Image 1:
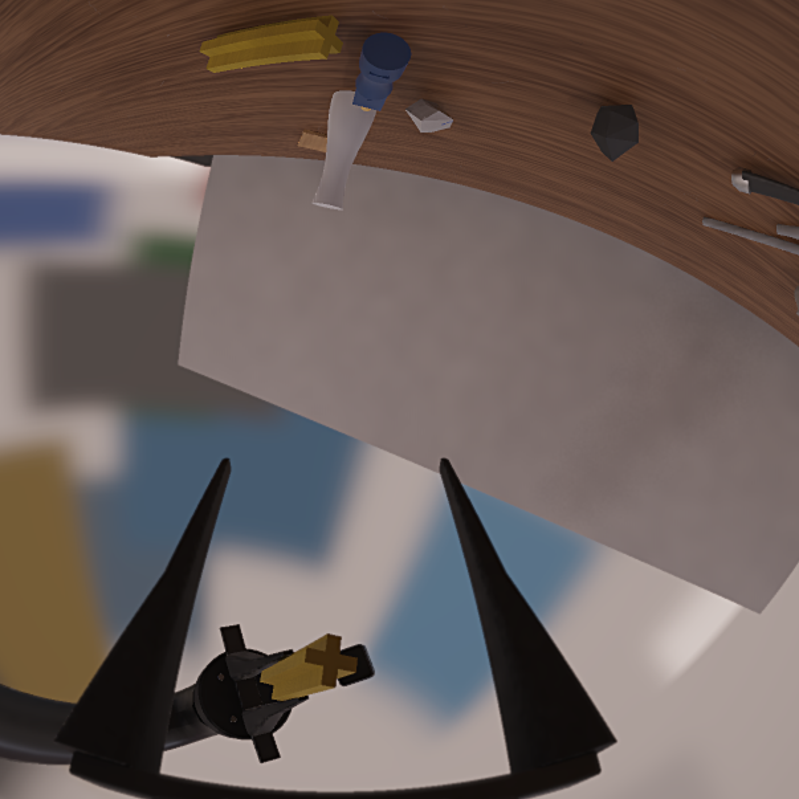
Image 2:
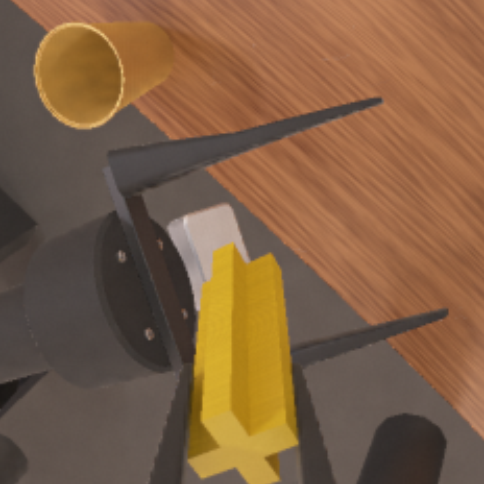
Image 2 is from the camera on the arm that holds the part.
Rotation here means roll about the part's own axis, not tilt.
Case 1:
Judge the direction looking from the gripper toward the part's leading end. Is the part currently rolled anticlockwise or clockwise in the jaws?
Anticlockwise

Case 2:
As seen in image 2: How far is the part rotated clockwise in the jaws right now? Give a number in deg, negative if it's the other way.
-27

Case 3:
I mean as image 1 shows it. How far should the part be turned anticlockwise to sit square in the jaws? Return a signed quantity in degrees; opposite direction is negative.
27

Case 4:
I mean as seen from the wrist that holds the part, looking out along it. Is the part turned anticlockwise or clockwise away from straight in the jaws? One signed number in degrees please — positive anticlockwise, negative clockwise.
27
